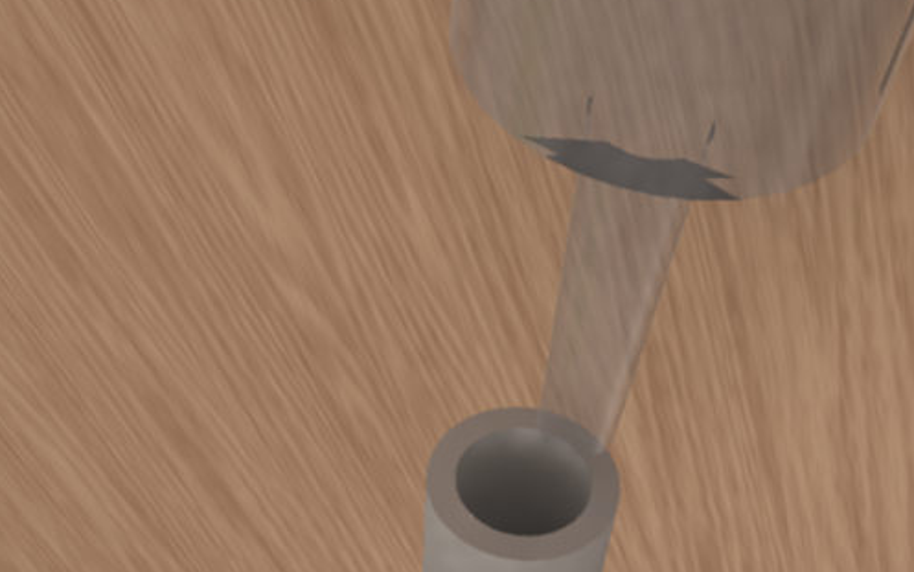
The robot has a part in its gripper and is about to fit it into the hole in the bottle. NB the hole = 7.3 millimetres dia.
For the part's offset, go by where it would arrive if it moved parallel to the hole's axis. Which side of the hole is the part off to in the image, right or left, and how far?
Right, 2.3 mm
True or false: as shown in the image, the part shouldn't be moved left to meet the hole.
False
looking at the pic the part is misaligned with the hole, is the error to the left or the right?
to the right
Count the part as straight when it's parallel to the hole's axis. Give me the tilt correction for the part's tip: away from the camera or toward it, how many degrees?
Toward the camera, 2°
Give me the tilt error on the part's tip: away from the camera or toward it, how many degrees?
Away from the camera, 2°
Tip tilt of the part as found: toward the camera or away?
As found, the tip is tilted 2° away from the camera.
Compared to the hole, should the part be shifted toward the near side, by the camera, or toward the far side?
Toward the near side, 2.6 mm.
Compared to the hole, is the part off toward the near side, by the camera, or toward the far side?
Toward the far side, 2.6 mm.
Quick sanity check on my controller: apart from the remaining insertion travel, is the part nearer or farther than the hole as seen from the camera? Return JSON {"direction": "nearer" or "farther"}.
{"direction": "farther"}
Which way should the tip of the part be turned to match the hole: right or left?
Right
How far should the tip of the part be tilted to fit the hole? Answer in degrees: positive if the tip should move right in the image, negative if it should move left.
+2°
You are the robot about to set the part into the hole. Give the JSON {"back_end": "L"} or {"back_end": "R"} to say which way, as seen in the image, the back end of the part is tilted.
{"back_end": "R"}
